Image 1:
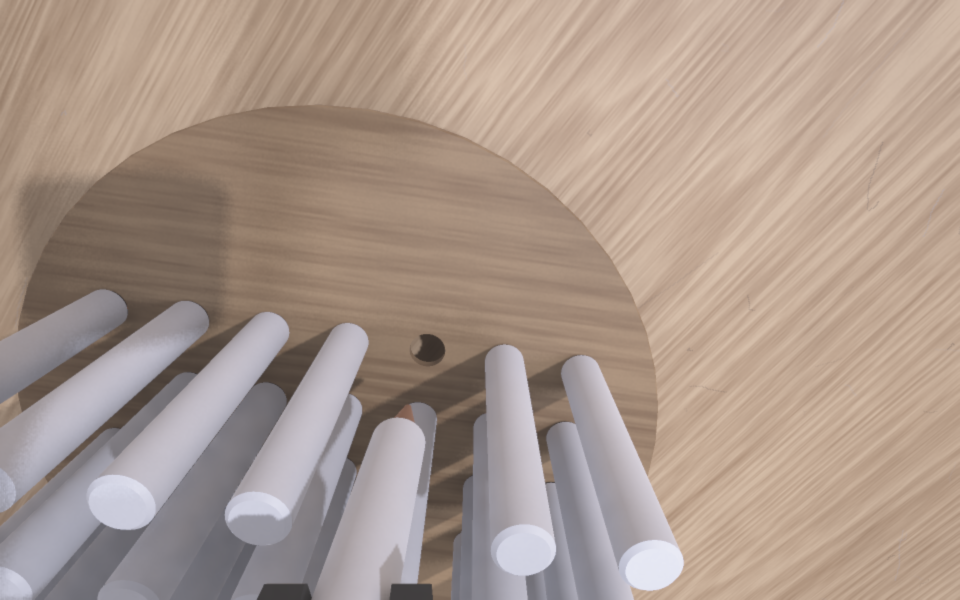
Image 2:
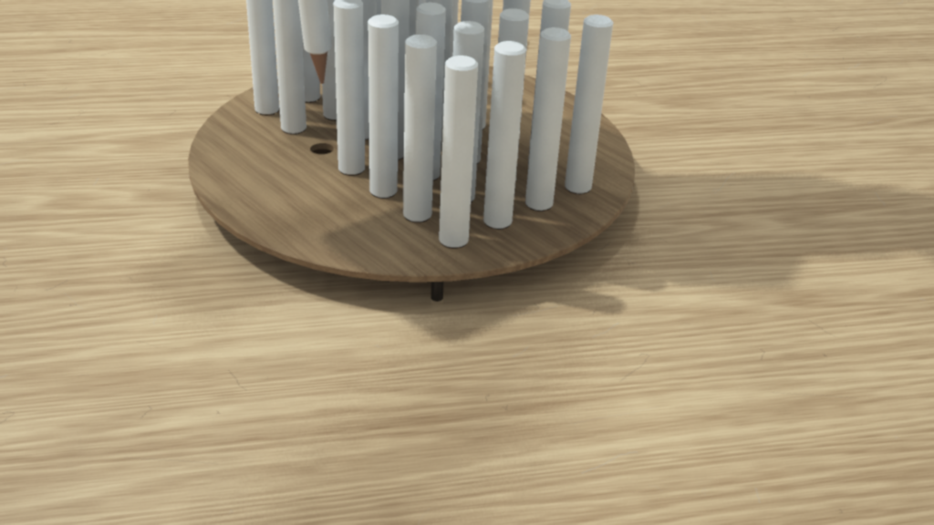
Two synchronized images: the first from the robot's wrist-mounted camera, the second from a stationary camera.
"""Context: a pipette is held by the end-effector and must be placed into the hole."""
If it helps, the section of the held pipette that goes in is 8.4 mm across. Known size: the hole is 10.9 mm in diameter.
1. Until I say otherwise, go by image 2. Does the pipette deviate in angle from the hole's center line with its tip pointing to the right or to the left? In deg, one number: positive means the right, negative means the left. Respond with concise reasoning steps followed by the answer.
Tip at [322, 82]
30 mm back along its center line: [314, 19]
If it were straight, that would be at [319, 17]
The difference has a component of 5.0 px to the left
At about 2.4 px/mm, that's 5.0 / 2.4 = 2.1 mm
Its back end leans asin(2.1 / 30) = 4° that way, so its tip points to the right
So: 4
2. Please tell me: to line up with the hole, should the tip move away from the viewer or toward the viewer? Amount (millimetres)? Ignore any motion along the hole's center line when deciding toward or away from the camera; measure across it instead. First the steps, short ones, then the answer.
Image 2: tip at [322, 82], hole at [321, 148]
Image 1: tip at [408, 407], hole at [427, 350]
Let g be the gap along the axis, d the offset away from image 2's camera, and s the offset to the right in image 2
s ≈ 1.3 mm
In image 2 it looks 28.6 mm out along the axis: 0.88 g + 0.48 d = 28.6
In image 1 it looks -2.1 mm across the axis (right is positive): 0.87 d - 0.5 s = -2.1
Solving: g = 33.4 mm, d = -1.7 mm
So: away, 1.7 mm
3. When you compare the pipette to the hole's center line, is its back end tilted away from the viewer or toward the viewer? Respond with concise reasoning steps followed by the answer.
If it were straight, the pipette would be seen about 65° from end-on
It's seen about 61° from end-on
Its back end leans 65 - 61 = 4° toward the viewer, so its tip points away from the viewer
So: toward
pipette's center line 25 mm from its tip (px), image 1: [393, 460]
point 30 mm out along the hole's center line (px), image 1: [417, 400]
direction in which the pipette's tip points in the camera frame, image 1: [0.00, -0.26, 0.97]
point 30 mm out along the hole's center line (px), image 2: [319, 88]
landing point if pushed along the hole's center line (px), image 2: [324, 150]
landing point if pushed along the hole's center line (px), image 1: [420, 349]
